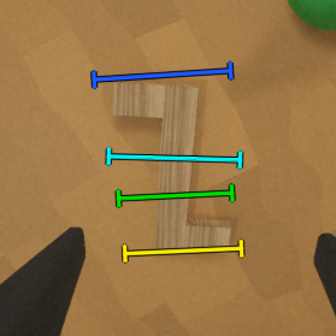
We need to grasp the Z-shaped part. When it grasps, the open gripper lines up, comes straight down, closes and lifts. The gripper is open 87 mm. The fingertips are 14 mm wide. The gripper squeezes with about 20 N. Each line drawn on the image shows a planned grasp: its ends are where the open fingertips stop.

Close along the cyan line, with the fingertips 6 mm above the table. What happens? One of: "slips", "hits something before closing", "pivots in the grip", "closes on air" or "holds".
holds
